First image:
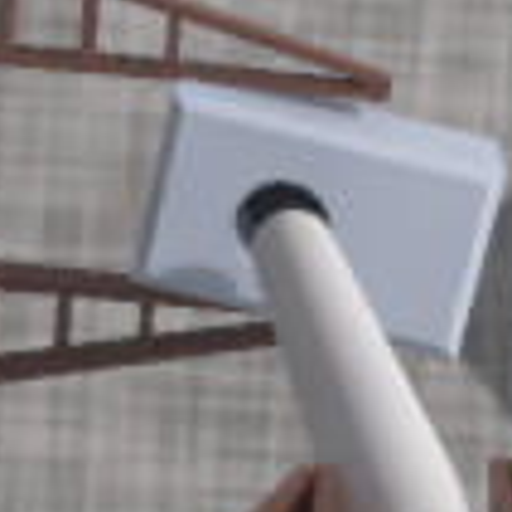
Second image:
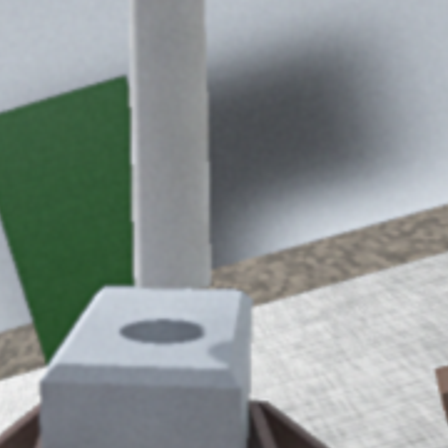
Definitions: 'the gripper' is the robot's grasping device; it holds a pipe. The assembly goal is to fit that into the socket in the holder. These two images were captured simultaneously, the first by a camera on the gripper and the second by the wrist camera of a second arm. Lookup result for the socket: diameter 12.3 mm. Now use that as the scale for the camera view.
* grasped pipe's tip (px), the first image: (292, 251)
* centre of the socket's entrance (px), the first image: (281, 229)
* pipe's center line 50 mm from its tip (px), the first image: (337, 359)
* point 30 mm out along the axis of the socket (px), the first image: (269, 284)
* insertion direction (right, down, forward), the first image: [0.02, -0.31, 0.95]
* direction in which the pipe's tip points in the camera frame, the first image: [-0.11, -0.31, 0.95]
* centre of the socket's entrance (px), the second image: (163, 331)
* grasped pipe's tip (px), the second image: (172, 285)
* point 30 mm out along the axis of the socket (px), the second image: (162, 112)
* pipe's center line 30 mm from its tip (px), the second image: (168, 66)
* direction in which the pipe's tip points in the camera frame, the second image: [0.02, 0.98, 0.21]
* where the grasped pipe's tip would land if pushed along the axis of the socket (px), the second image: (172, 327)
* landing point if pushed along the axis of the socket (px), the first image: (294, 241)

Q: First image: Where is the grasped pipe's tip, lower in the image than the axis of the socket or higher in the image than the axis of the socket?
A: lower

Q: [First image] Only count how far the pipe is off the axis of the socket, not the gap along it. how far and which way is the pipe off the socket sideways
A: 1.6 mm right

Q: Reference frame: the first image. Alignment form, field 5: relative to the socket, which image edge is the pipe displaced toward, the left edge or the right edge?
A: Right edge

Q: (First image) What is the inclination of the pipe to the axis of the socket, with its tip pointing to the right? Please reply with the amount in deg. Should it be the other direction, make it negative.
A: -7
